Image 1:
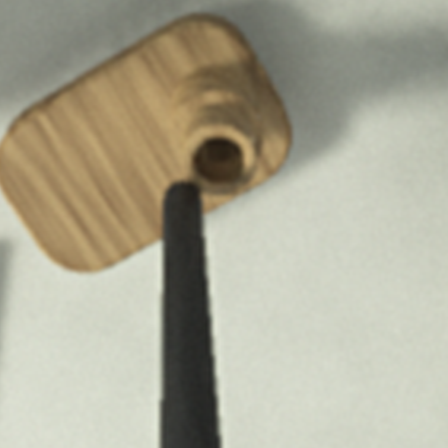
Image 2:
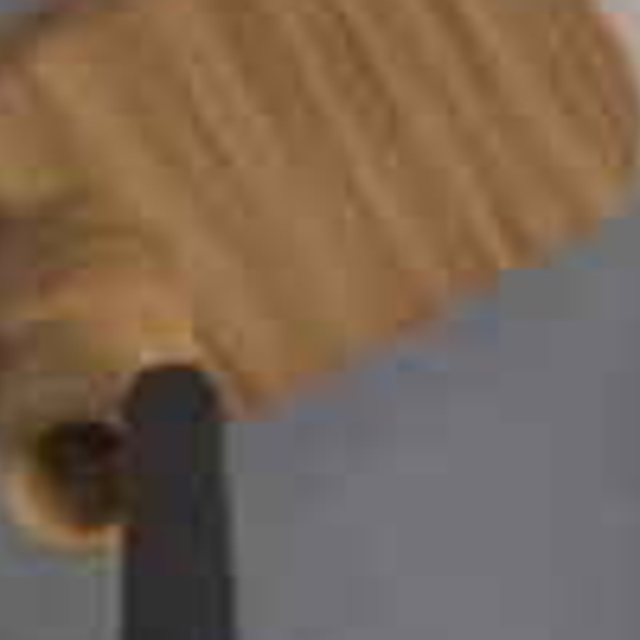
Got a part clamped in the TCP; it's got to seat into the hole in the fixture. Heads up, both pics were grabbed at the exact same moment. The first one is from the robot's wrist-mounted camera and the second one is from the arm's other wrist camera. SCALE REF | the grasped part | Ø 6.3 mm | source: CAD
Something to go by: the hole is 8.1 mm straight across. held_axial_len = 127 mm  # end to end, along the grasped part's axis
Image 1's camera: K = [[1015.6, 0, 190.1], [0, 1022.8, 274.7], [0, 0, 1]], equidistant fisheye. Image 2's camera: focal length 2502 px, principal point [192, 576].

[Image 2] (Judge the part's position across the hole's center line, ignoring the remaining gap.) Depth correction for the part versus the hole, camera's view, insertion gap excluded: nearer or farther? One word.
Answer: farther
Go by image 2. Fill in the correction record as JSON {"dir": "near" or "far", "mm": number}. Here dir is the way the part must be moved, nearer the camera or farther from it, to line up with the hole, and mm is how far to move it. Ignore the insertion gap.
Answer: {"dir": "far", "mm": 5.7}
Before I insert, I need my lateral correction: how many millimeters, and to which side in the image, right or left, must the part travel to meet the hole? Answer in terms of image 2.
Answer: 5.9 mm, left
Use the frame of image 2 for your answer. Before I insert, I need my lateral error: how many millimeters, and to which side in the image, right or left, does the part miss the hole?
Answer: 5.9 mm, right
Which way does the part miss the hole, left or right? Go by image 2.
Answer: right
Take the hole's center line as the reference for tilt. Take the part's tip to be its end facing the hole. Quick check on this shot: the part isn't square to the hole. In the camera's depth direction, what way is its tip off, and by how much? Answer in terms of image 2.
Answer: Away from the camera, 2°
